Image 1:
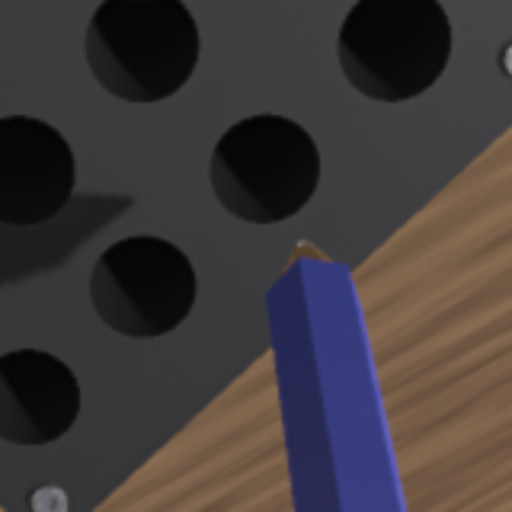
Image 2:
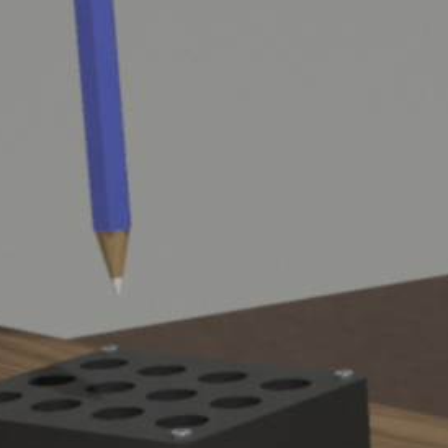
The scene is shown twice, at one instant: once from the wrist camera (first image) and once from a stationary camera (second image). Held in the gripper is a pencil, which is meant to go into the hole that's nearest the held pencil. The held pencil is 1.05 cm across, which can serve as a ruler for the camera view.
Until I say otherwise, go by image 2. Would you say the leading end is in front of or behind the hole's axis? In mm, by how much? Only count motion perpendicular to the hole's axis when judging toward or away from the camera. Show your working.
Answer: Image 2: leading end at [117, 293], hole at [117, 413]
Image 1: leading end at [303, 243], hole at [264, 169]
Let g be the gap along the axis, d the offset away from image 2's camera, and s the offset to the right in image 2
s ≈ 2.4 mm
In image 2 it looks 29.9 mm out along the axis: 0.97 g + 0.23 d = 29.9
In image 1 it looks 2.9 mm across the axis (right is positive): -0.97 d + 0.24 s = 2.9
Solving: g = 31.4 mm, d = -2.4 mm
Answer: 2.4 mm in front
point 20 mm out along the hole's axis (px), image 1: [274, 227]
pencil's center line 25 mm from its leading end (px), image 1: [319, 333]
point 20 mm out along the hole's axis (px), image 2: [111, 336]
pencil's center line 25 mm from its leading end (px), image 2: [109, 194]
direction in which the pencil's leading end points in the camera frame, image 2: [0.07, 0.97, 0.23]
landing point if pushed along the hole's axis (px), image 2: [127, 414]
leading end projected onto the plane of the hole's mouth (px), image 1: [285, 151]

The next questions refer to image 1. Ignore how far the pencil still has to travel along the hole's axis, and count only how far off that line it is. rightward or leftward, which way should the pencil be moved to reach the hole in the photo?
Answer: leftward

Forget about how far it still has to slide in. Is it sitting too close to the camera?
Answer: Yes
